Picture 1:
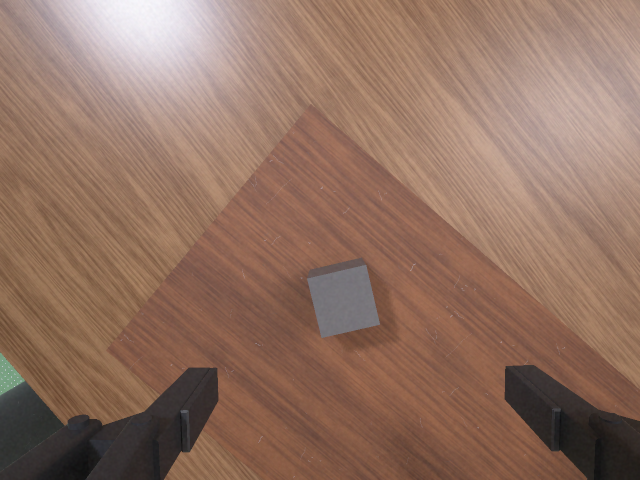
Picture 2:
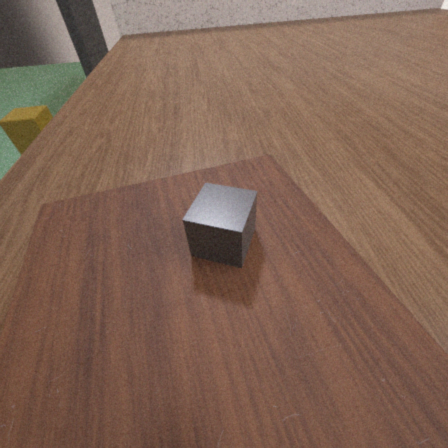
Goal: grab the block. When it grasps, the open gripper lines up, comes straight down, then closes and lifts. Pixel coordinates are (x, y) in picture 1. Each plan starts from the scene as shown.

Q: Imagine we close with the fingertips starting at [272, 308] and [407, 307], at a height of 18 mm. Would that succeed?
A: Yes.

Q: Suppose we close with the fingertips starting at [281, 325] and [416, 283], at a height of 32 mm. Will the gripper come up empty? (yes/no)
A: no

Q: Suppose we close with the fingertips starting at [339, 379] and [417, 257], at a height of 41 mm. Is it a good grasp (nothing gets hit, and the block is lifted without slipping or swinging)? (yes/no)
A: no

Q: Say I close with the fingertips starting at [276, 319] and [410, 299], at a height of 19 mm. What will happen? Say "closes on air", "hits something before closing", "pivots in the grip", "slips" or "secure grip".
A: secure grip

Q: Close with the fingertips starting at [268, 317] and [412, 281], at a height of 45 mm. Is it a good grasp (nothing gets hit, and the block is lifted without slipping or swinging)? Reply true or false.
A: false

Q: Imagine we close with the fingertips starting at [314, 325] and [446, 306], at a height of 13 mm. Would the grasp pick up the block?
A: No
